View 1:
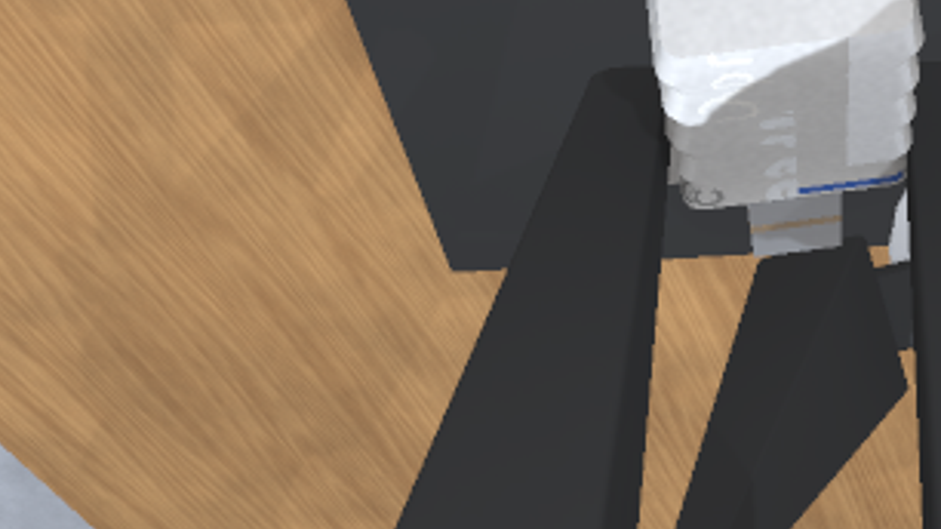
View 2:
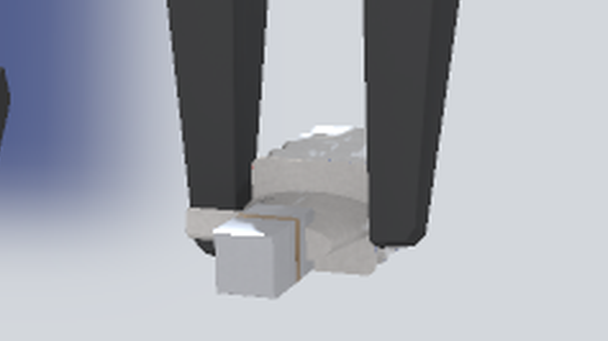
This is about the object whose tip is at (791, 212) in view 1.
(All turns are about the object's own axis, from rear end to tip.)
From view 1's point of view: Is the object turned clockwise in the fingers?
no
